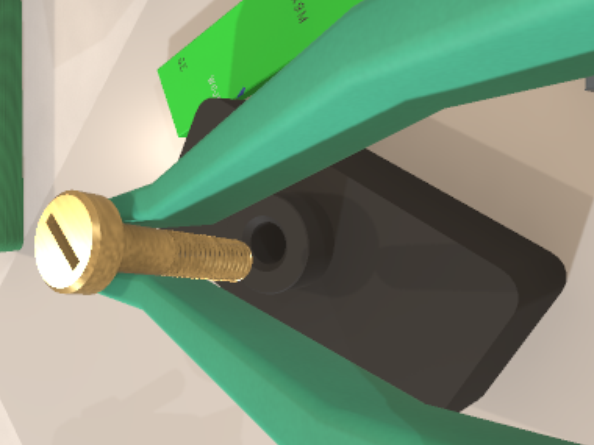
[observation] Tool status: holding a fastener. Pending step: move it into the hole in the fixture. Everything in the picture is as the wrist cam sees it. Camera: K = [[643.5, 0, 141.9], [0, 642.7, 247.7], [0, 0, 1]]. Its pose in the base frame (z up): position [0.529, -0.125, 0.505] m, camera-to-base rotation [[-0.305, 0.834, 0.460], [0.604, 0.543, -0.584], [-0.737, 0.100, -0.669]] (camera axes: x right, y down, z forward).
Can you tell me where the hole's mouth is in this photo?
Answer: (263, 243)

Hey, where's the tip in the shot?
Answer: (236, 261)

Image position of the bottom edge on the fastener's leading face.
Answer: (237, 281)

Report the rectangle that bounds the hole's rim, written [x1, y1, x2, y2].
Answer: [246, 222, 281, 265]

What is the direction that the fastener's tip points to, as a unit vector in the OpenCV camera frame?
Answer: [0.71, 0.08, 0.70]

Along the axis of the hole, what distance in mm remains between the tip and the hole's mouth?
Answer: 15.6 mm

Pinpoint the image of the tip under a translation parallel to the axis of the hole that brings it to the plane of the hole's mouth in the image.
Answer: (269, 255)

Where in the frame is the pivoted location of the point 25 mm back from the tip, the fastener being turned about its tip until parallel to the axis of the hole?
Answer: (174, 272)

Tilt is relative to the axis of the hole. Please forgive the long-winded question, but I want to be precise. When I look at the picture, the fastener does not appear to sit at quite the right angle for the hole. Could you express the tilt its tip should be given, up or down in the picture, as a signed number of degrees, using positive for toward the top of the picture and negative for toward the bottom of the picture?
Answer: +10.1°

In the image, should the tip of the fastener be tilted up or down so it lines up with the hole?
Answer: up

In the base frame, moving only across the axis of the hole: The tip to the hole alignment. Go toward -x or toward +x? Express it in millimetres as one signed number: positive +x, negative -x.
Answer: -1.9

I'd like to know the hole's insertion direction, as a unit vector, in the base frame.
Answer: [0.00, 0.00, -1.00]

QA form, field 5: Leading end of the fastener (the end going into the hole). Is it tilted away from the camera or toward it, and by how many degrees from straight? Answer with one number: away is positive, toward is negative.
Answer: 3.5°

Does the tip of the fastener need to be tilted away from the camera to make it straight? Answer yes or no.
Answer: no

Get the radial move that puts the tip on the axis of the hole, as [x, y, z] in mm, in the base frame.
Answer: [-1.9, -3.5, 0.0]

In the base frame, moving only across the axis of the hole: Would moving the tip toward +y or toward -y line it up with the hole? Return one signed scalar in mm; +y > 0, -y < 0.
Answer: -3.5

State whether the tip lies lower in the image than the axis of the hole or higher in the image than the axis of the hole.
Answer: Lower

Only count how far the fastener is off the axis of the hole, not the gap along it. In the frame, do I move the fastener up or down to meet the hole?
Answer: up

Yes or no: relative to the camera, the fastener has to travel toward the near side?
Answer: No

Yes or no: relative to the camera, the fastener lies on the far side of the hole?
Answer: No

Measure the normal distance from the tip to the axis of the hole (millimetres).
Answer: 3.9
